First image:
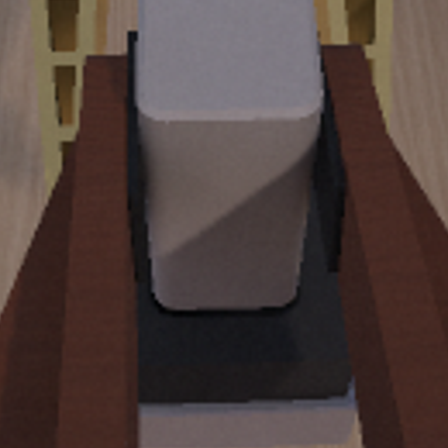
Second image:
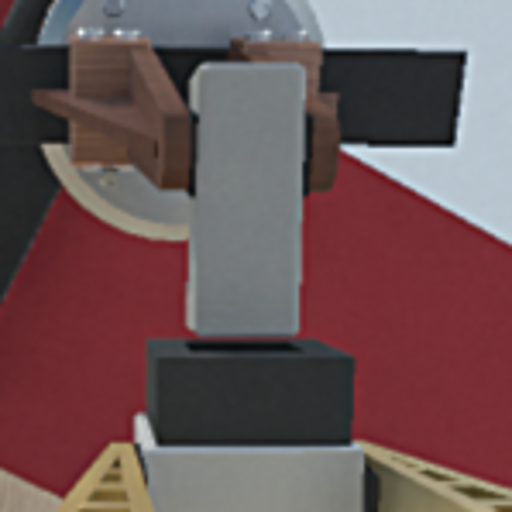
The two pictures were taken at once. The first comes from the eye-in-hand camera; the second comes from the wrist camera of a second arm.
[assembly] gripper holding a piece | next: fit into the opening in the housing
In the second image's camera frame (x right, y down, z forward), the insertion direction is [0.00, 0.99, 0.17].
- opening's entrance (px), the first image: x=223, y=250
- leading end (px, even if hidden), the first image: x=223, y=248
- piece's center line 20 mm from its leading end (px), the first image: x=225, y=161
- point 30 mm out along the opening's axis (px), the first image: x=225, y=114
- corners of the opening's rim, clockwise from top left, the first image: x=151, y=190, x=289, y=187, x=298, y=311, x=152, y=315
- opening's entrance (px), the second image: x=241, y=346
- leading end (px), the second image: x=241, y=332
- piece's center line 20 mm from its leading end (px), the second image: x=243, y=208
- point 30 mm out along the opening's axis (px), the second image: x=245, y=159
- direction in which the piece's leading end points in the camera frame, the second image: [0.00, 0.99, 0.17]
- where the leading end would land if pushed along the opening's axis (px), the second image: x=240, y=346
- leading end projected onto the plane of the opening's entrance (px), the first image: x=223, y=256
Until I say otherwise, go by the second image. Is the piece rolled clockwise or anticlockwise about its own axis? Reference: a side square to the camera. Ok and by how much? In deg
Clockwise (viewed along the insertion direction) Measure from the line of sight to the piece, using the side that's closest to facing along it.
8° anticlockwise
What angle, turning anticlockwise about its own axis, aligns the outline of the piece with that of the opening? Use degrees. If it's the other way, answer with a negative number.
0
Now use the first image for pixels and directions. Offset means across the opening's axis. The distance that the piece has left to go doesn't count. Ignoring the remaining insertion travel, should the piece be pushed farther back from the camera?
Yes.
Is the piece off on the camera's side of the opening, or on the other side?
the camera's side
